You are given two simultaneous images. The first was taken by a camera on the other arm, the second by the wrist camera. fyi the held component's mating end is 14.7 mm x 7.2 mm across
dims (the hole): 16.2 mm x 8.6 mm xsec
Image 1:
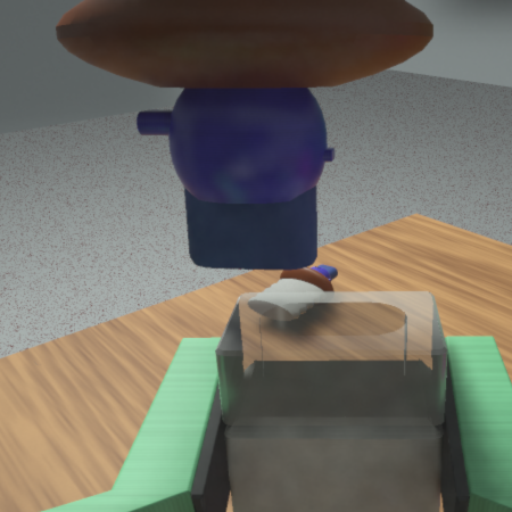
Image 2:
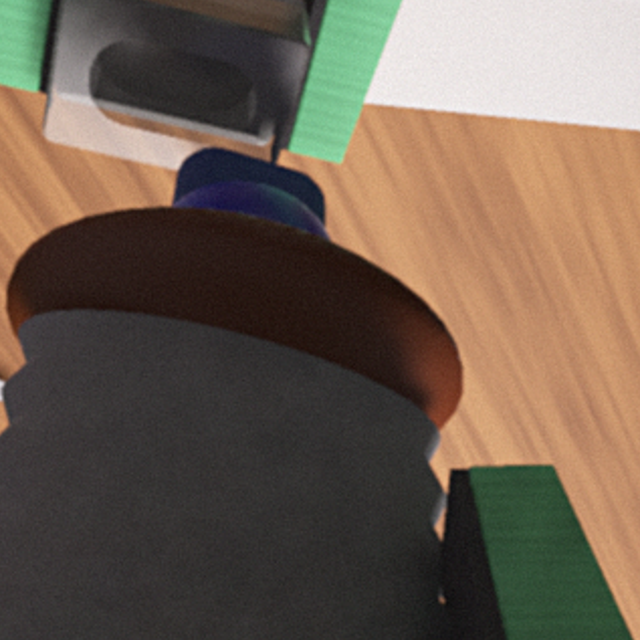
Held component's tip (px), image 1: (253, 260)
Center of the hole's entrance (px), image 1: (333, 318)
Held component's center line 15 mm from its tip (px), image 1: (247, 125)
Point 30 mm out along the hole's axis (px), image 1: (324, 18)
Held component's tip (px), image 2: (251, 189)
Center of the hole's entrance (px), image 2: (172, 93)
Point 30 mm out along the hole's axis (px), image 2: (150, 259)
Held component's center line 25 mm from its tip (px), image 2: (237, 355)
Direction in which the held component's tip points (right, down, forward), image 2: [0.07, -0.71, 0.70]
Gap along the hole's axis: 4.8 mm
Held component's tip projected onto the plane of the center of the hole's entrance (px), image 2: (251, 166)
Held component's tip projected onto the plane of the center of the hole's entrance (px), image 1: (256, 299)
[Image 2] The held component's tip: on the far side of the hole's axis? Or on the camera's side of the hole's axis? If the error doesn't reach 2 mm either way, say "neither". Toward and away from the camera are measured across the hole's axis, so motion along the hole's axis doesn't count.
Far side
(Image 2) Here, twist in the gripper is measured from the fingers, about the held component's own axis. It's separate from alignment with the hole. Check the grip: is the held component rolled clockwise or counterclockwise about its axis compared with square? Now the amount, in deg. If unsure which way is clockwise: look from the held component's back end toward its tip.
19° clockwise
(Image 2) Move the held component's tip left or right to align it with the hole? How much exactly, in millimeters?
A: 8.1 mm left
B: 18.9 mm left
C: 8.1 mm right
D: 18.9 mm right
A
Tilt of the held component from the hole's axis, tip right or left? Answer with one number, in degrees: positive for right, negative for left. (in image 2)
2
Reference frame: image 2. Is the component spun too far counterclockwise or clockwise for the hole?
Clockwise
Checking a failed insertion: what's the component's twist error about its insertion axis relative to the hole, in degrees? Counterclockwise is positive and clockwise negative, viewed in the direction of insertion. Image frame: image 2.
-4°
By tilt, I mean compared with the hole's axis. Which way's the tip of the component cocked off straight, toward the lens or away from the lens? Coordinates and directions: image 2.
Toward
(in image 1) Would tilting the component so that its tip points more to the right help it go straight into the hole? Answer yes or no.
yes
